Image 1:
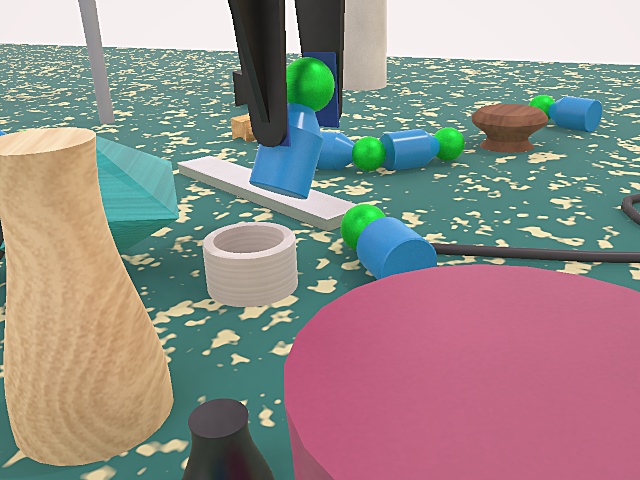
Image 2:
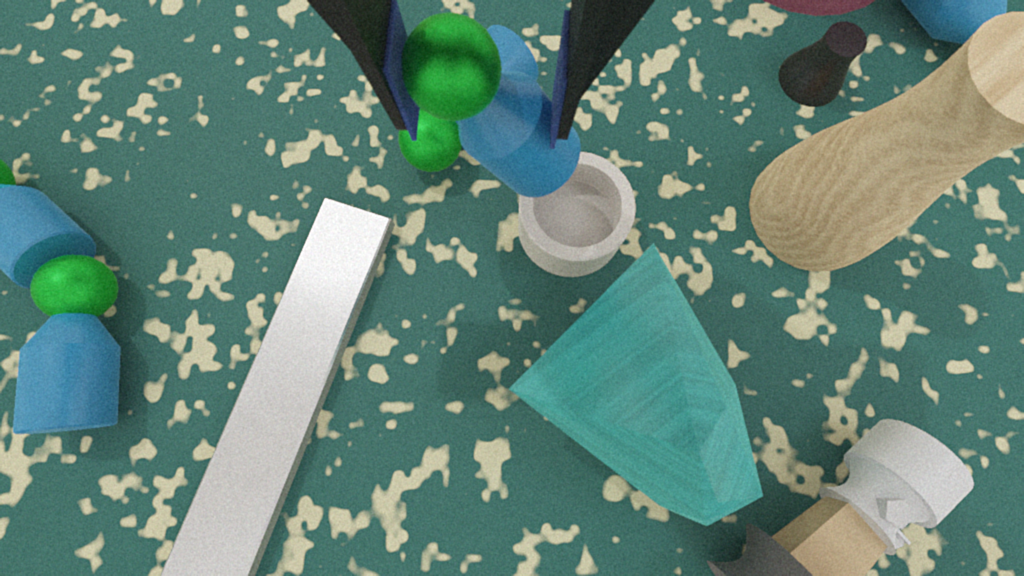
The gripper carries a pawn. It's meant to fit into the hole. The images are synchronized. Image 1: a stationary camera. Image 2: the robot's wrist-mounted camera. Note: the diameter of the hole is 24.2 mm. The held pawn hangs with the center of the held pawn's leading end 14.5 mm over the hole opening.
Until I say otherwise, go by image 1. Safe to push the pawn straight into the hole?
Not yet. Tilt the pawn's top 20° to the left and 23° toward the viewer, pivoting on its lower end. Move the pawn 11.0 mm to the left and 4.7 mm toward the viewer. Then push it straight in.
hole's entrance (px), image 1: x=249, y=238
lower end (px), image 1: x=277, y=191
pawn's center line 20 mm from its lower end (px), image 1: x=293, y=134
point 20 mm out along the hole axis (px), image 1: x=244, y=182
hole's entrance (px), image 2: x=577, y=204
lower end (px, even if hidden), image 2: x=542, y=159
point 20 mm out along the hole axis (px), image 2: x=588, y=172
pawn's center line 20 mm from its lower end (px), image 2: x=500, y=117
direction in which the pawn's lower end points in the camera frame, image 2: [0.50, 0.24, 0.83]
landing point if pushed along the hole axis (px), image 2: x=539, y=183
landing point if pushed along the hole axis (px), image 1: x=280, y=230
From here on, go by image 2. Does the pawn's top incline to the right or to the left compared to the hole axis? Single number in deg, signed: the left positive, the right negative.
30
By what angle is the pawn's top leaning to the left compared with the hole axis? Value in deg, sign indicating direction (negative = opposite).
30
